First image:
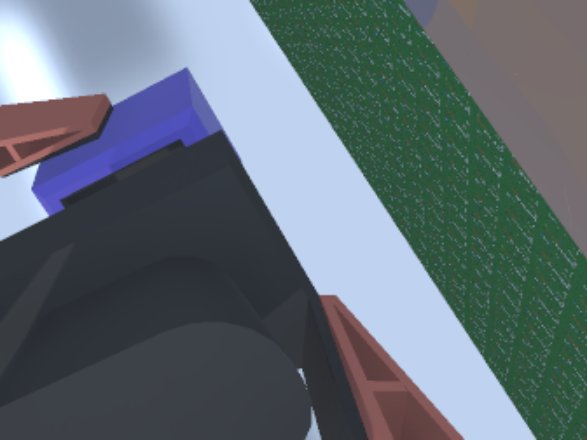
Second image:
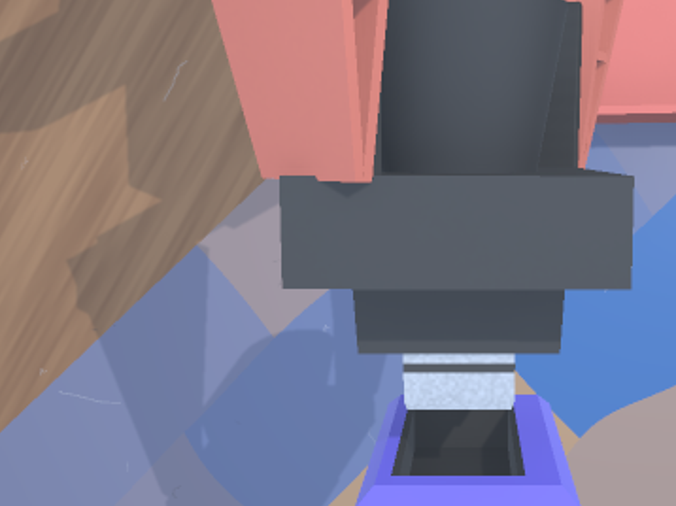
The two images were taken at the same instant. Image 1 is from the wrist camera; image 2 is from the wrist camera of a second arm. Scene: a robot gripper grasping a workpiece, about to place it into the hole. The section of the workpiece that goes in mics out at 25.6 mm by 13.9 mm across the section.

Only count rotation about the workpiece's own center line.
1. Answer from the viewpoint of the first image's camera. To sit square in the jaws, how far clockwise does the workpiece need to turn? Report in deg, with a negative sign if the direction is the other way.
+30

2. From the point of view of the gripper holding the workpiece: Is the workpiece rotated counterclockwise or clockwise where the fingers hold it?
Counterclockwise

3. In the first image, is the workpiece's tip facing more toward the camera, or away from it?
Away
